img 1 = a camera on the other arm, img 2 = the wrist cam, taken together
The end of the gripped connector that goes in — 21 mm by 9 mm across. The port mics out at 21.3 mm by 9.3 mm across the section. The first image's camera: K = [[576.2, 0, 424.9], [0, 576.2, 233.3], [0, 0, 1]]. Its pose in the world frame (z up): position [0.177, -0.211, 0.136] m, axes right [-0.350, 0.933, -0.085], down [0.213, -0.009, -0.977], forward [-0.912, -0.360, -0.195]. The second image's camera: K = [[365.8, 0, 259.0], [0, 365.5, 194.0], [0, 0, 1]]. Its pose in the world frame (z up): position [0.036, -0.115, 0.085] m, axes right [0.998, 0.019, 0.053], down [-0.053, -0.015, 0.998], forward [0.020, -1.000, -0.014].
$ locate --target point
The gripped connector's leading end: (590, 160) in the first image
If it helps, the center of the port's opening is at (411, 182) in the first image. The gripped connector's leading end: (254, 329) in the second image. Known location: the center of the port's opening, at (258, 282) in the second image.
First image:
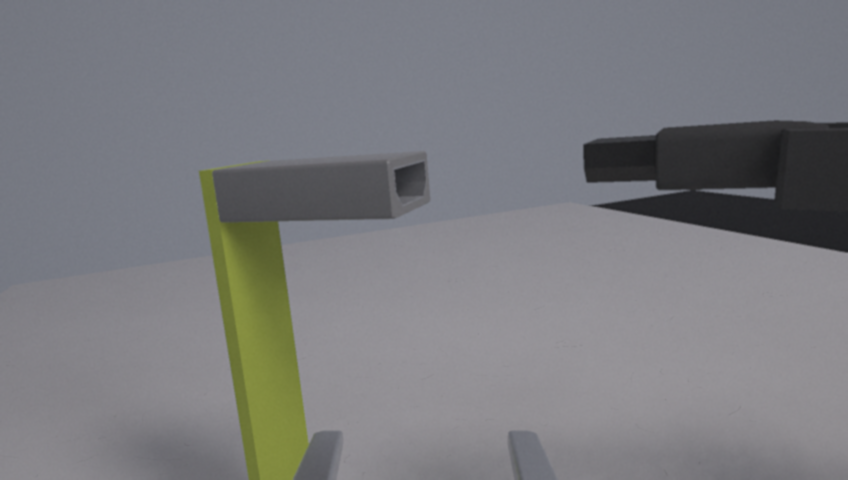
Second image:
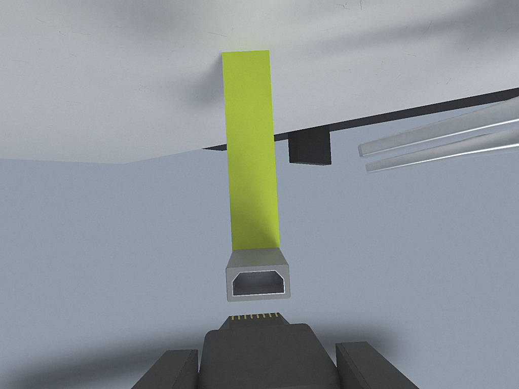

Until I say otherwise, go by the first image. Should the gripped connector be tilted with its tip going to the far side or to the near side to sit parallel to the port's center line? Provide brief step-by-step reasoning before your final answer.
If it were straight, the gripped connector would be seen about 85° from end-on
It's seen about 81° from end-on
Its rear end leans 85 - 81 = 4° to the near side, so its tip points to the far side
=> near side
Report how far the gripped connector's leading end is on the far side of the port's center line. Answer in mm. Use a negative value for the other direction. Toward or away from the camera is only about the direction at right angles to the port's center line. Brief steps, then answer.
The first image: tip at (590, 160), port at (411, 182)
The second image: tip at (254, 329), port at (258, 282)
Let g be the gap along the axis, d the offset away from the first image's camera, and s the offset downward in the first image
s ≈ -3.4 mm
In the first image it looks 42.6 mm out along the axis: 0.93 g + 0.38 d = 42.6
In the second image it looks -1.9 mm across the axis (right is positive): -0.99 d + 0.12 s = -1.9
Solving: g = 45.2 mm, d = 1.5 mm
=> 1.5
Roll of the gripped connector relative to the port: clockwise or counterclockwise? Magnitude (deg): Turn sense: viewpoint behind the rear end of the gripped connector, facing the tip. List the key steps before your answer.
Across its tip, its midline runs from (590, 141) to (591, 179)
Matched to the port, that would run from (590, 141) to (591, 179)
So it's rolled about 0°
=> 0 degrees
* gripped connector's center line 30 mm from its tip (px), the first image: (734, 153)
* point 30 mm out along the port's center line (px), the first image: (524, 177)
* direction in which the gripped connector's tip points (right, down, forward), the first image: [-0.91, -0.01, 0.42]
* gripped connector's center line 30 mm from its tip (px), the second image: (265, 378)
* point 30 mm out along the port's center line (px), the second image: (259, 303)
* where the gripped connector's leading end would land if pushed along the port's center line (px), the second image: (254, 290)
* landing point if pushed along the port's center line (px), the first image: (413, 169)
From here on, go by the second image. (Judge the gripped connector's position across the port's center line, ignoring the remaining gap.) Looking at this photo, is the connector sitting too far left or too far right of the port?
It's sitting too far left.
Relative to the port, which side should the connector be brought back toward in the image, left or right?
Right
